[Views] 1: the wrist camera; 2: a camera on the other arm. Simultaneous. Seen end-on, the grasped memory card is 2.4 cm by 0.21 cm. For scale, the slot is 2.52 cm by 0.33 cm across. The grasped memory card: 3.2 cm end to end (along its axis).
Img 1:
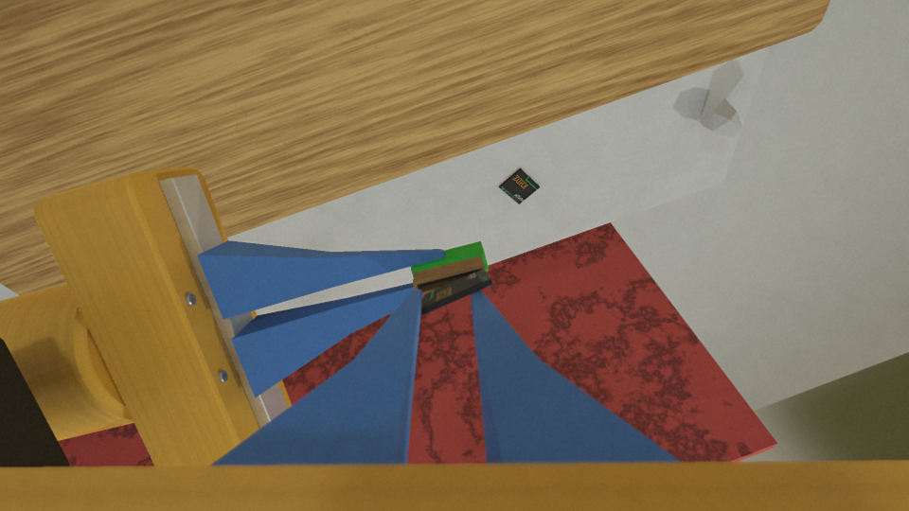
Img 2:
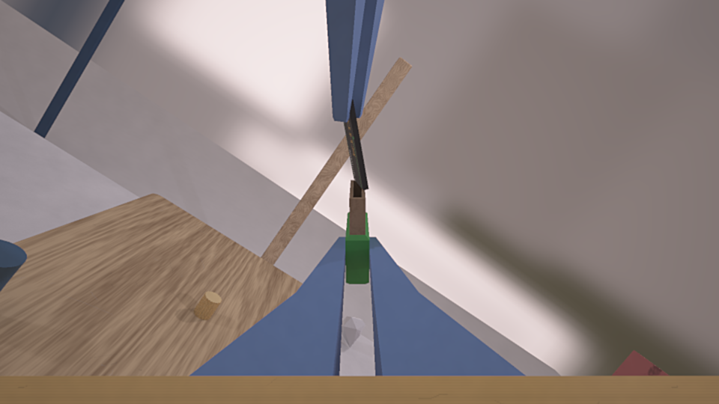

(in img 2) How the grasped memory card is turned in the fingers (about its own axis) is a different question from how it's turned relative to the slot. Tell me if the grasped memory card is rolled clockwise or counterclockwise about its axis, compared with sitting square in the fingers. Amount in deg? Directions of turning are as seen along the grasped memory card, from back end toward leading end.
24° counterclockwise
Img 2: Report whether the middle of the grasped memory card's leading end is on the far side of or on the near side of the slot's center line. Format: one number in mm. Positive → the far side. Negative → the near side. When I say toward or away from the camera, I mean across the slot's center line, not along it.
1.5
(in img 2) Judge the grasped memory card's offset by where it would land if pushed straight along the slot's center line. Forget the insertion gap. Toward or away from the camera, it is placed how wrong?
Too far away from the camera
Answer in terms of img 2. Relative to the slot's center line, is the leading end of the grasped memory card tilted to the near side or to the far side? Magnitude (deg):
2° to the near side
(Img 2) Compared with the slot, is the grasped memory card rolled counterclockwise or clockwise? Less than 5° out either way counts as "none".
counterclockwise
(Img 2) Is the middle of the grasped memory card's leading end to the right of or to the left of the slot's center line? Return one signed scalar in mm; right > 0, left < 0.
1.3
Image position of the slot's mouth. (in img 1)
(450, 280)
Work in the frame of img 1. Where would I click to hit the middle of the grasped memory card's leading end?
(454, 284)
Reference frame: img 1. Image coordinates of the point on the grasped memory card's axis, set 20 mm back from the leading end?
(455, 291)
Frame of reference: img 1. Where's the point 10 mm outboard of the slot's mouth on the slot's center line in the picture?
(450, 288)
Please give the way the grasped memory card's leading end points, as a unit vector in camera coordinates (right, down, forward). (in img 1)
[0.00, -0.06, 1.00]
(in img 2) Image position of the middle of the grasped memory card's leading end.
(360, 184)
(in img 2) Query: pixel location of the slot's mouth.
(357, 188)
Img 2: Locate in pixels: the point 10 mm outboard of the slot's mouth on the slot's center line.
(357, 163)
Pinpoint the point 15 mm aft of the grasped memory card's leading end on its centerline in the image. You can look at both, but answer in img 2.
(354, 146)
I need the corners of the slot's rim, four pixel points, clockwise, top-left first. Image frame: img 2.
(353, 180), (361, 180), (362, 197), (352, 197)
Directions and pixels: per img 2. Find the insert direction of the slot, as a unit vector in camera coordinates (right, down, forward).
[0.00, 0.96, 0.30]
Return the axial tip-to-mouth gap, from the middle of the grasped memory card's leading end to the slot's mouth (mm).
1.4
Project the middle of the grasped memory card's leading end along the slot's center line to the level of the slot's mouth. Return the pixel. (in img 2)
(360, 187)
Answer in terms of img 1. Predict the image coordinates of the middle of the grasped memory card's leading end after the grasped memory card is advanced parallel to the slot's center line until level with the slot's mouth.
(454, 283)
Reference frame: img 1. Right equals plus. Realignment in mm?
-1.8 mm
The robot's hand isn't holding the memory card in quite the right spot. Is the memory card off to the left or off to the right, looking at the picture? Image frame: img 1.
It's off to the right.
